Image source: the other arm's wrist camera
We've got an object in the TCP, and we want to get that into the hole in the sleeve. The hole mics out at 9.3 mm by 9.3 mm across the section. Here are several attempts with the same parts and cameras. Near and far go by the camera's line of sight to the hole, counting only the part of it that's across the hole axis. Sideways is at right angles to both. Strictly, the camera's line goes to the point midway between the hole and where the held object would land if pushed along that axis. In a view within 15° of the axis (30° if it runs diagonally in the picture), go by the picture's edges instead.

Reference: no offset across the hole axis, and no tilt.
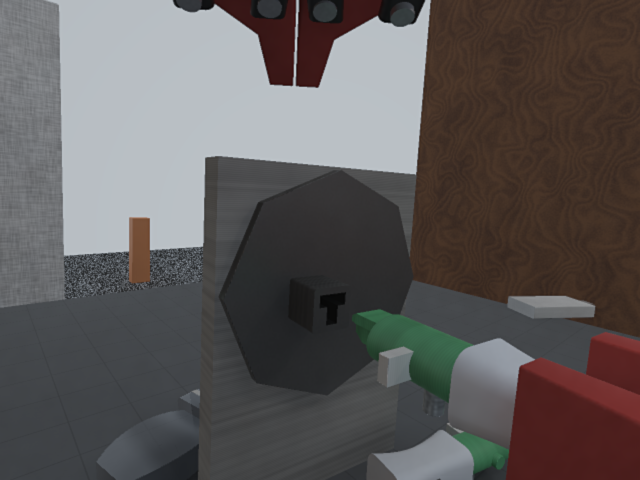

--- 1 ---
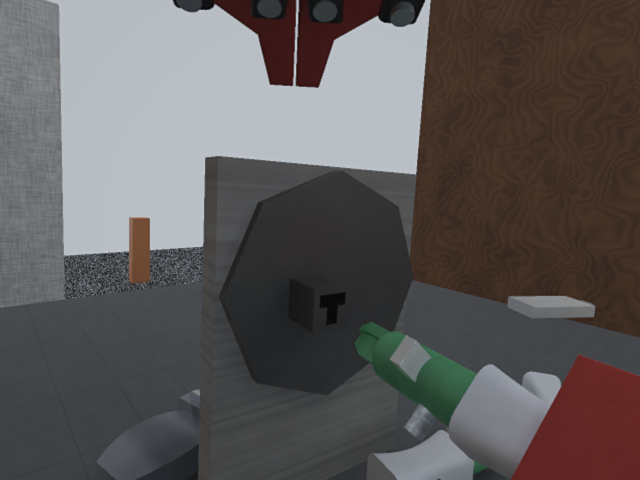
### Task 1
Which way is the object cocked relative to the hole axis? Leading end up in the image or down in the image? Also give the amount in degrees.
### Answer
Up, 2.7 deg
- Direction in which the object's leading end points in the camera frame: [-0.53, -0.17, 0.83]

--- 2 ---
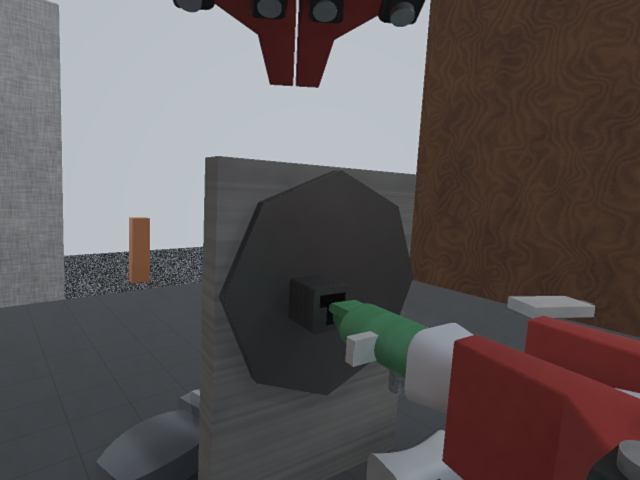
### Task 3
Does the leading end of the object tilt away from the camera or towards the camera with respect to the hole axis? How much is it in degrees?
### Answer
0.0 deg
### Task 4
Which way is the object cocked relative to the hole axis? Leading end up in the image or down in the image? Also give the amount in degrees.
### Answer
Down, 0.1 deg
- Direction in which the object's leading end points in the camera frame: [-0.55, -0.12, 0.83]

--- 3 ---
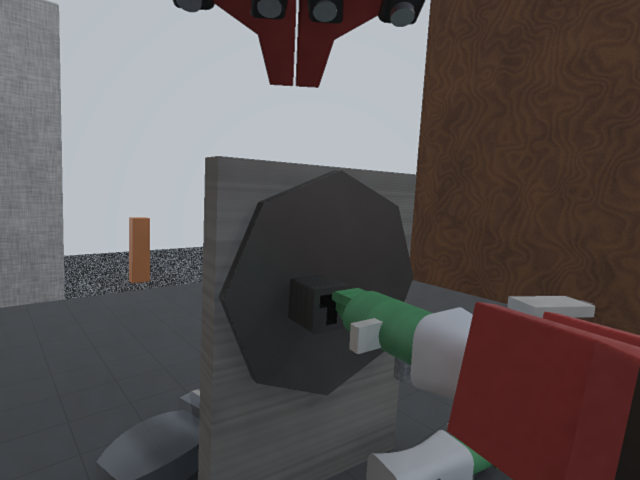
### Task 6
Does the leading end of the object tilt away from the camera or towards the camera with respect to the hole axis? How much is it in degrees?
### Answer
0.0 deg
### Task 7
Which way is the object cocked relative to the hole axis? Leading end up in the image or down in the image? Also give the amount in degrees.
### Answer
0.0 deg
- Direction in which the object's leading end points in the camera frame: [-0.55, -0.12, 0.83]

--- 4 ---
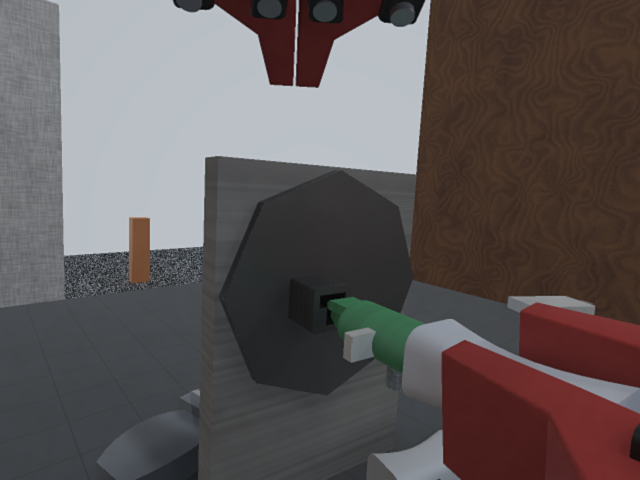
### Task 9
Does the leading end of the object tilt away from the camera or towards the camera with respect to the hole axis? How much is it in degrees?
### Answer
Towards, 0.1 deg
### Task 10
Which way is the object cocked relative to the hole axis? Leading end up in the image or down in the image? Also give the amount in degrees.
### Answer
Down, 0.1 deg
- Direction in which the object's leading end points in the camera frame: [-0.55, -0.12, 0.83]

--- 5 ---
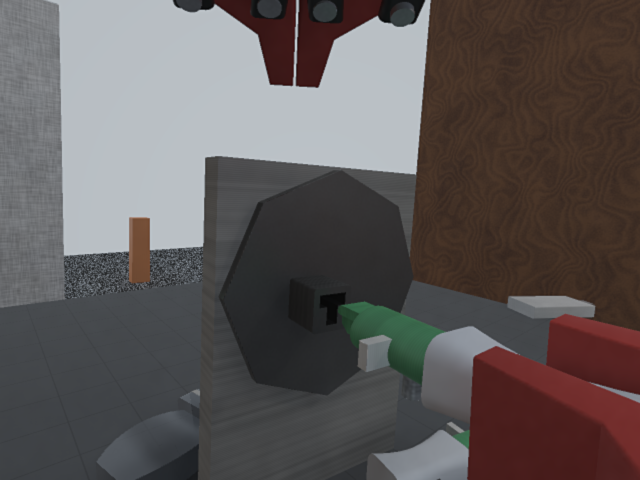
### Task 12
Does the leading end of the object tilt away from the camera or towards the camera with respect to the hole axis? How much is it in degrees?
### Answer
Towards, 0.1 deg
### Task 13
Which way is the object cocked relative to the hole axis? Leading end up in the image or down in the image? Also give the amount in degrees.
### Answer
0.0 deg
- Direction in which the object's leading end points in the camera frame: [-0.55, -0.12, 0.83]

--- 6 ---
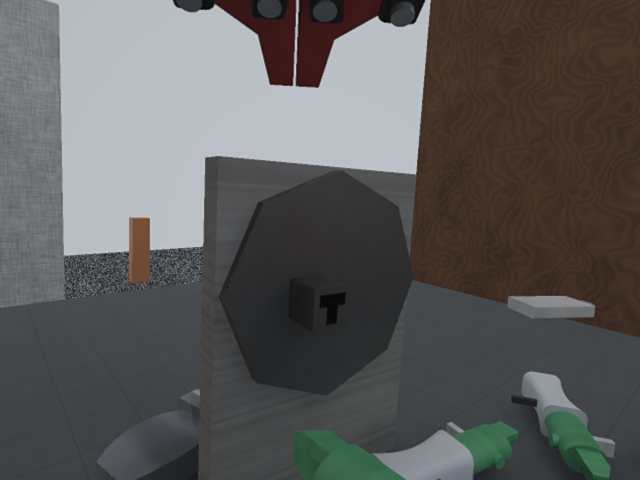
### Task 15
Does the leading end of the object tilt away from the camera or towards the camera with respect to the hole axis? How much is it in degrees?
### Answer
Towards, 7.3 deg
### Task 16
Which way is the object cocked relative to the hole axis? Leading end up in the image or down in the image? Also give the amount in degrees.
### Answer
Down, 5.9 deg
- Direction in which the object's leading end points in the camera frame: [-0.67, -0.12, 0.73]

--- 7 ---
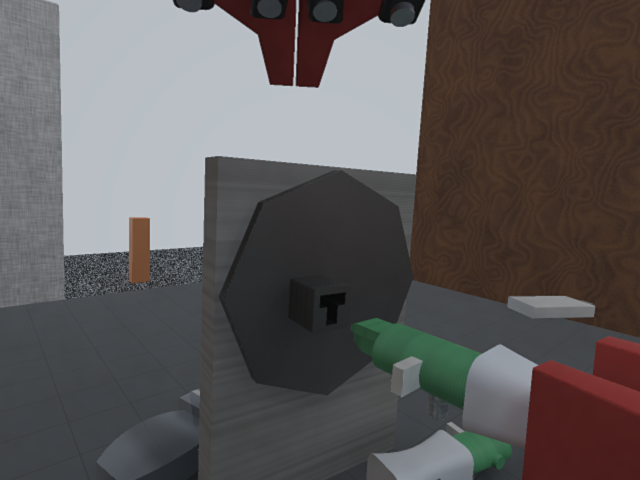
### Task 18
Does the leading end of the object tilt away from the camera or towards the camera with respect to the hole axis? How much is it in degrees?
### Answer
Towards, 7.6 deg
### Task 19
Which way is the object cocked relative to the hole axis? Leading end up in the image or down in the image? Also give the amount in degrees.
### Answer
Down, 3.8 deg
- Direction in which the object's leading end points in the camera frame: [-0.66, -0.12, 0.74]
